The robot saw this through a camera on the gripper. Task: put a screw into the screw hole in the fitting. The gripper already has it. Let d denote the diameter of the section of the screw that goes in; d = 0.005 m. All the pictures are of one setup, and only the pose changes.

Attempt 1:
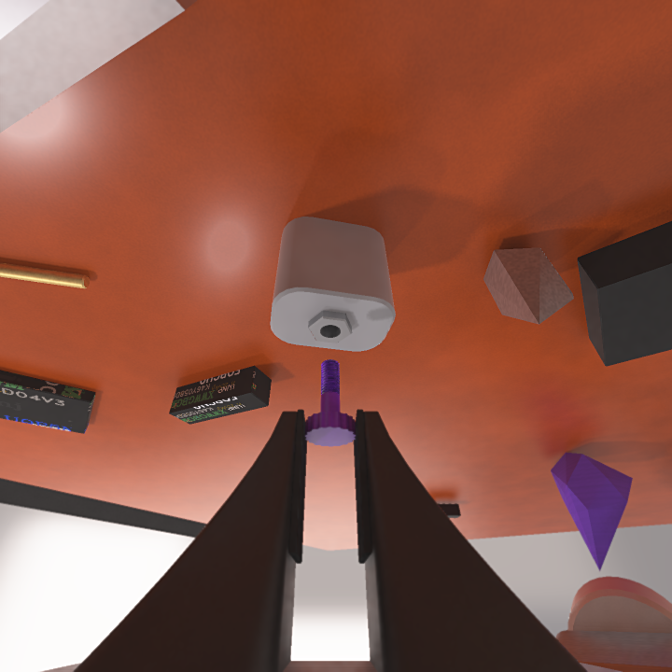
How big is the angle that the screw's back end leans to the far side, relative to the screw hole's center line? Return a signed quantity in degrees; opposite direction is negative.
0
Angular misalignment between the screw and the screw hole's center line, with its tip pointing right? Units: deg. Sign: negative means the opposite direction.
0
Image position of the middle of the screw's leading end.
[330, 364]
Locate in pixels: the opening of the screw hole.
[330, 331]
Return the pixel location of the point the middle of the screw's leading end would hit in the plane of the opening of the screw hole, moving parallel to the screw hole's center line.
[330, 331]
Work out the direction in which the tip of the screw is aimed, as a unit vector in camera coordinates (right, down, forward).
[0.00, -0.78, 0.62]

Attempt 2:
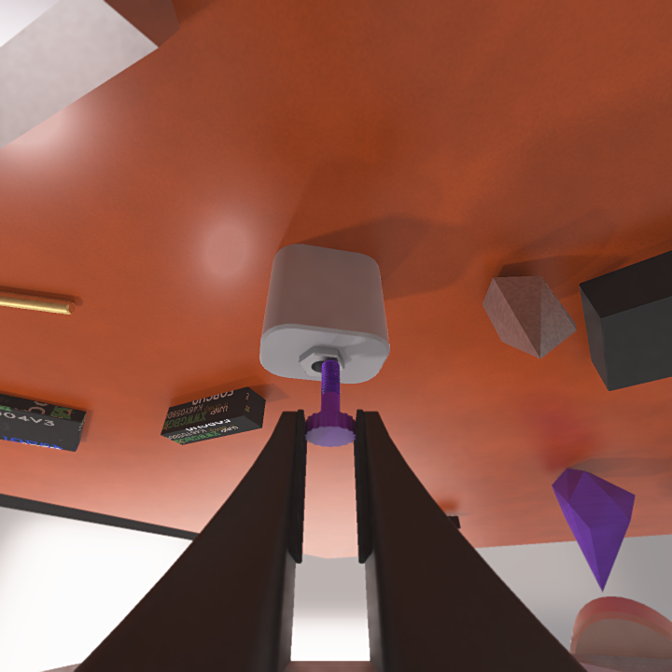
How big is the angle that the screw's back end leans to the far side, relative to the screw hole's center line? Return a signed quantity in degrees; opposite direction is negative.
-1
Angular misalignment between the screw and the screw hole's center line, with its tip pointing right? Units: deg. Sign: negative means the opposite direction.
0
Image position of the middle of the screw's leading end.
[330, 364]
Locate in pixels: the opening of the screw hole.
[322, 366]
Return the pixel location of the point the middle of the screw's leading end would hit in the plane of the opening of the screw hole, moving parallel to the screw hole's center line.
[330, 362]
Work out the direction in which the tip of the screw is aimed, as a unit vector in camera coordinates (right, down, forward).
[0.01, -0.77, 0.64]

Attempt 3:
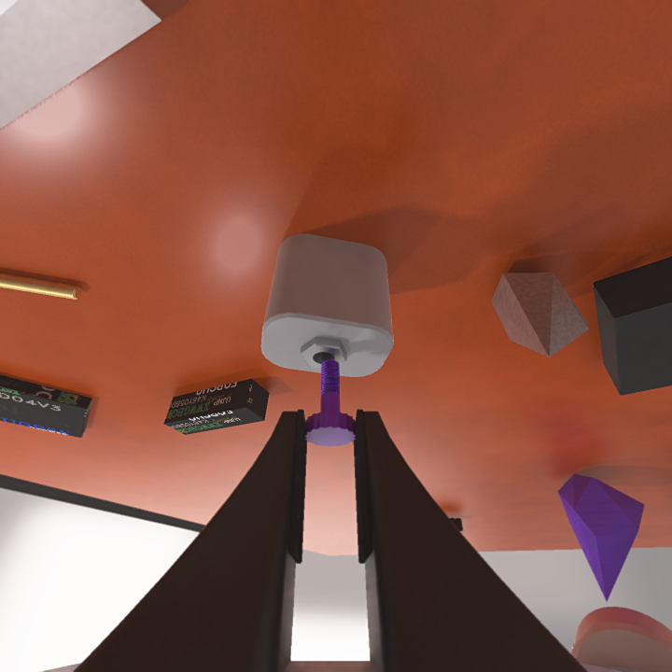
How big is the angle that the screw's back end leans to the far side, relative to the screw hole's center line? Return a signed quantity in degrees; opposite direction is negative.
0
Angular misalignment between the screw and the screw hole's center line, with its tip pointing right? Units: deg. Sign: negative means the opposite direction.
-2
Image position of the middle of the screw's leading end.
[330, 364]
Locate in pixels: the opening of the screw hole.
[323, 358]
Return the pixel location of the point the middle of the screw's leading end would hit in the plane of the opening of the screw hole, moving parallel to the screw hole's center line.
[330, 358]
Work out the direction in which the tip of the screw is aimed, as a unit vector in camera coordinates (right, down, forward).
[0.00, -0.78, 0.62]

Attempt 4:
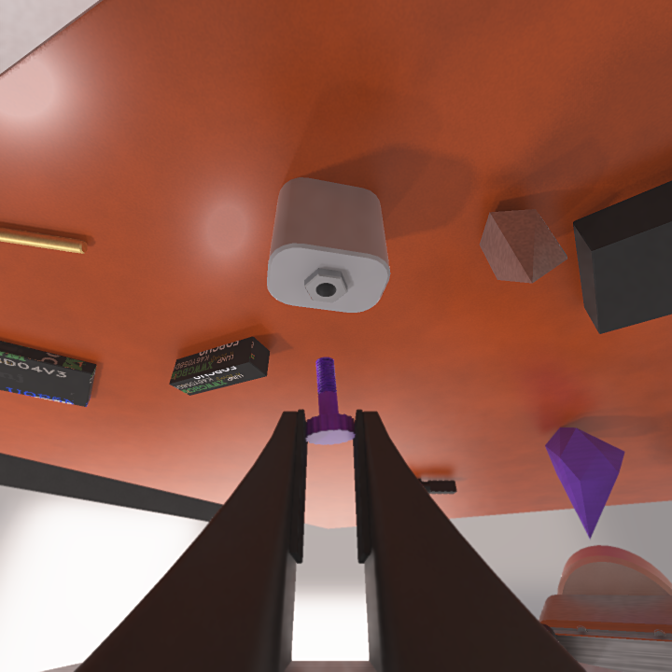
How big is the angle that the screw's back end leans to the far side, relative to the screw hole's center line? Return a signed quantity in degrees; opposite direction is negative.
+4
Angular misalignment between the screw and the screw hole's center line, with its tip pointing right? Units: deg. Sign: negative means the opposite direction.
-4
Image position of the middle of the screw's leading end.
[324, 360]
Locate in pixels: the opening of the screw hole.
[326, 290]
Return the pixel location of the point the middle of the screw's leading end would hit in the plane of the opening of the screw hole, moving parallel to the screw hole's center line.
[325, 299]
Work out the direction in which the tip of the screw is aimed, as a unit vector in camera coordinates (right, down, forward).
[-0.07, -0.84, 0.54]

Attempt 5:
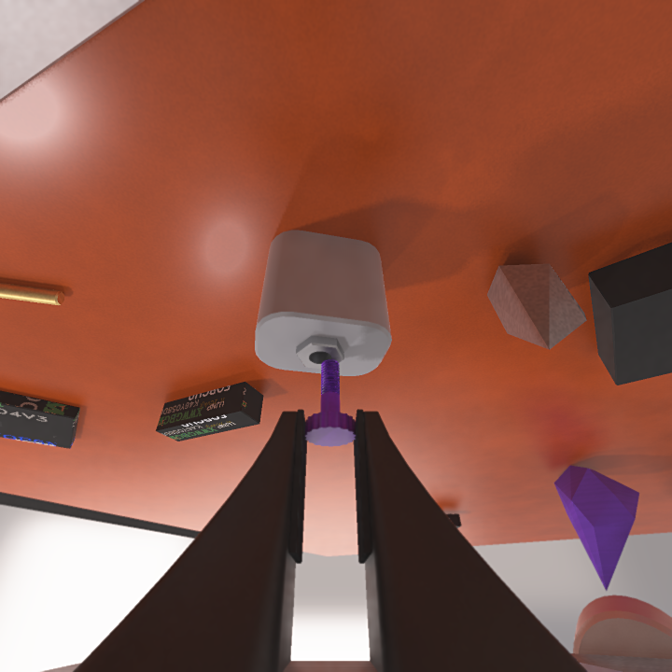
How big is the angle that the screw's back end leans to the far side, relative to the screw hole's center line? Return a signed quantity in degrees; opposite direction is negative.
0
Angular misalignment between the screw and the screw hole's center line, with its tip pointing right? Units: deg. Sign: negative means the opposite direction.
0
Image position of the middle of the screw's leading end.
[330, 364]
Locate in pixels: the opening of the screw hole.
[320, 357]
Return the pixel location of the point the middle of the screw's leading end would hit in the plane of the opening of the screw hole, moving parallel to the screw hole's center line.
[330, 363]
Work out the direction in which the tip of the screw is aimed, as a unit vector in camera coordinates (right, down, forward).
[0.00, -0.78, 0.62]

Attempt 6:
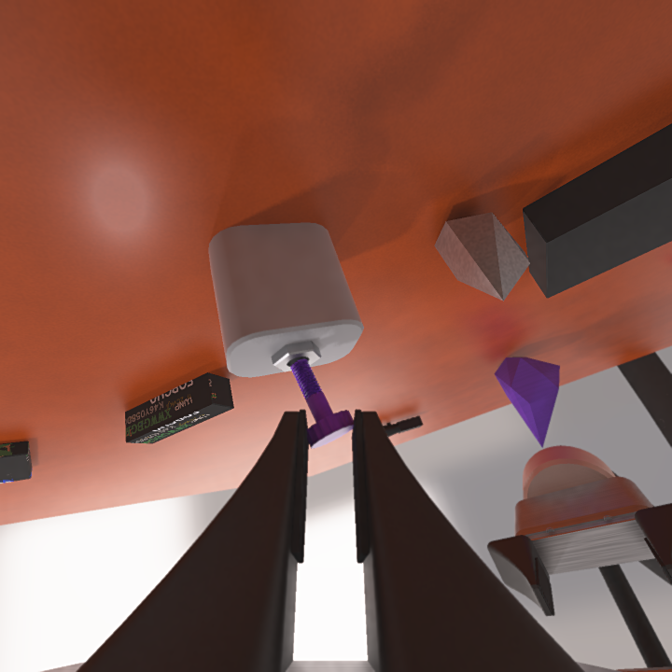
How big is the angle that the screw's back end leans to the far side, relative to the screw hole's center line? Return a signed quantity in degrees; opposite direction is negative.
+1
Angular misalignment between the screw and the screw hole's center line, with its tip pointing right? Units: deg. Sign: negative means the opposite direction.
-10
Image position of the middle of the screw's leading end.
[298, 363]
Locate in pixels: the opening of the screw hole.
[298, 361]
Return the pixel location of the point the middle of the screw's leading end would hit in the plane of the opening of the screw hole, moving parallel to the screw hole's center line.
[298, 361]
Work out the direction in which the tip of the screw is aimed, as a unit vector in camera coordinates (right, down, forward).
[-0.44, -0.81, 0.39]

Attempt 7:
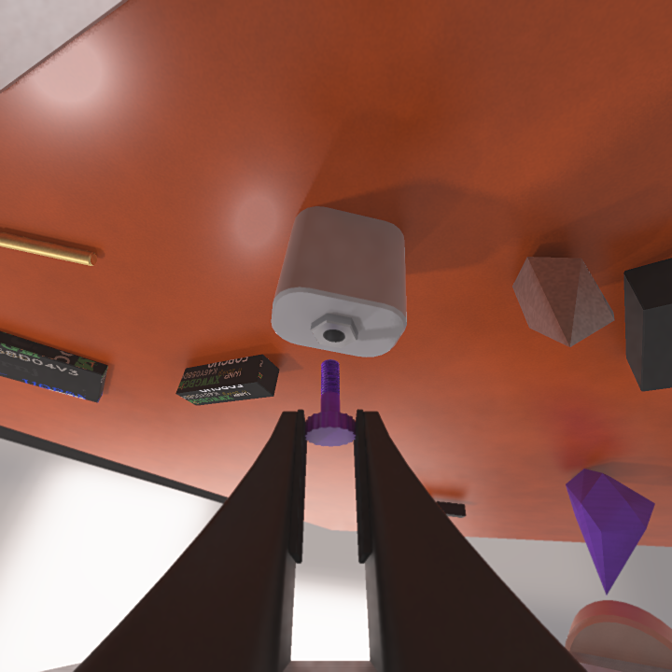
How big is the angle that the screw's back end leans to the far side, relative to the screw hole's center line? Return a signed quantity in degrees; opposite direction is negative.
-3
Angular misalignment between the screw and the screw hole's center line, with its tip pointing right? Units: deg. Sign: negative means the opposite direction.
-6
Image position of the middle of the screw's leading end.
[330, 364]
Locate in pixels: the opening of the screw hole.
[334, 335]
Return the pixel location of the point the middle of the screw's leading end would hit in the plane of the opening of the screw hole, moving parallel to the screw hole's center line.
[332, 346]
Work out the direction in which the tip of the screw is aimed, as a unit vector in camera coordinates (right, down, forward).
[0.00, -0.78, 0.62]

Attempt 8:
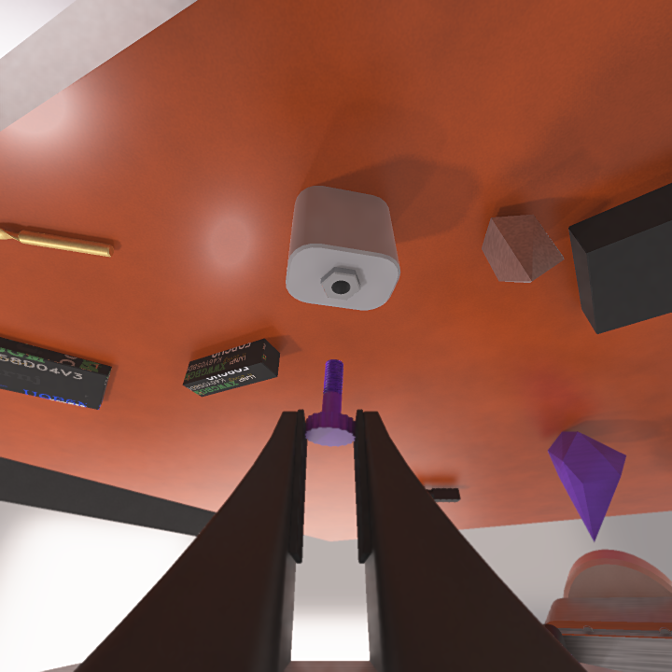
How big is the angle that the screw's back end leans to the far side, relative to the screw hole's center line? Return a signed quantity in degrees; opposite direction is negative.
+1
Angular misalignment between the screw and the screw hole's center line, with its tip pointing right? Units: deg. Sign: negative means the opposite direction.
+4
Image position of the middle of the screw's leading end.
[334, 363]
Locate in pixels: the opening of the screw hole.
[341, 287]
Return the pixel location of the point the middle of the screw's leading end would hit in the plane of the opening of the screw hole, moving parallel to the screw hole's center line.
[333, 289]
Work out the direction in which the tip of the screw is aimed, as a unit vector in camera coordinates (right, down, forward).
[0.06, -0.79, 0.61]
